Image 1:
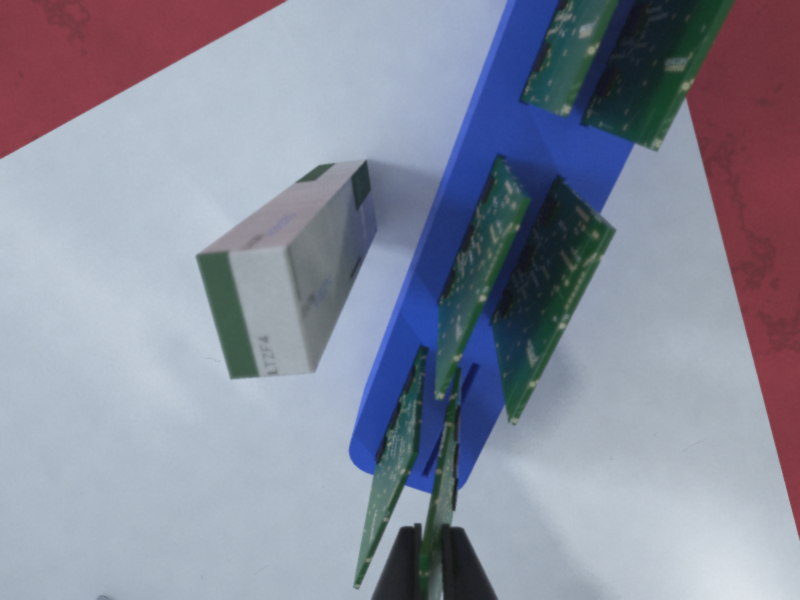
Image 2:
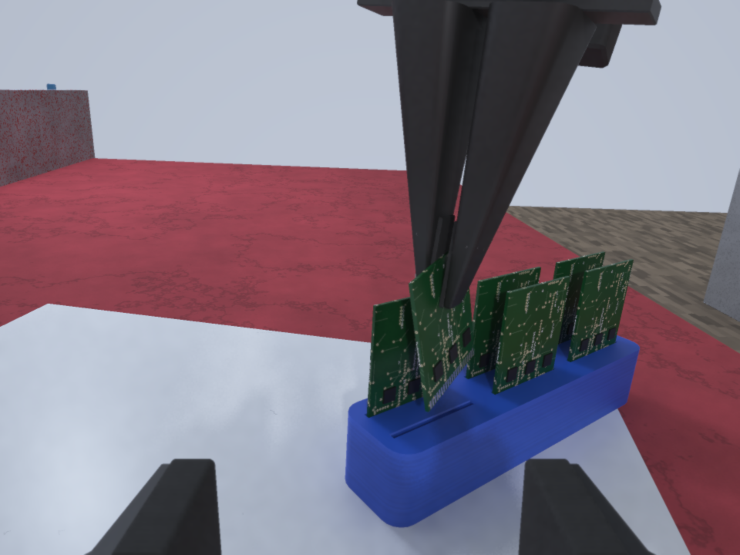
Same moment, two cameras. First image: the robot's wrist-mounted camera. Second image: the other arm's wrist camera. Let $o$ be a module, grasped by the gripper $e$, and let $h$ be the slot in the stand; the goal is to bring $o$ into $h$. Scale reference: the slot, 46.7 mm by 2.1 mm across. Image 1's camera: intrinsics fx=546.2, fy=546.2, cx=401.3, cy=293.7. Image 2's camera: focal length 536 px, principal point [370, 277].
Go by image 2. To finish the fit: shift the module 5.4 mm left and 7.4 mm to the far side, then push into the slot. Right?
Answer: No. That move goes the wrong way. Swing the module's back end 11° right and 6° to the far side, pivoting on its leading end. Turn it 19° clockwise, as seen from its back end. Move the module 5.4 mm left and 7.4 mm to the near side. Then slide it straight in.

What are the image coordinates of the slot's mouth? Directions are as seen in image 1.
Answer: [448, 422]

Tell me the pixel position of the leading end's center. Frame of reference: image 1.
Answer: [457, 427]

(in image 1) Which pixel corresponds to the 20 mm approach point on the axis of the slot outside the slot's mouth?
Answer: [449, 463]

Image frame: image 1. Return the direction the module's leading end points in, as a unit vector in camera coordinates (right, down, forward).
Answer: [0.20, -0.52, 0.83]

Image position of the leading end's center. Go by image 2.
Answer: [451, 380]

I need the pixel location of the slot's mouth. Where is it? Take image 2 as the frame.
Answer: [434, 417]

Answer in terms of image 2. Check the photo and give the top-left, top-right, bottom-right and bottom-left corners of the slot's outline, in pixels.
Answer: [390, 434], [470, 400], [474, 403], [394, 437]

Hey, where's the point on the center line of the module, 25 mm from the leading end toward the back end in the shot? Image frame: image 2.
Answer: [446, 329]

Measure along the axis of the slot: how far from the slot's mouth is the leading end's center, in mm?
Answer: 14.8 mm

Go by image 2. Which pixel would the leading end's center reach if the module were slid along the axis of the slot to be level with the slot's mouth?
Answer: [448, 410]

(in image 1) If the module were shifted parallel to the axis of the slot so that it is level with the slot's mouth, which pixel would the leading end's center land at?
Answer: [456, 399]

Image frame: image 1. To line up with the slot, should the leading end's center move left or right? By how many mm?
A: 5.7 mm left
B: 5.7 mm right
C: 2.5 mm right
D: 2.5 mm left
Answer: D

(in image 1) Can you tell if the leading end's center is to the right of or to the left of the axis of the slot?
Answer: Right
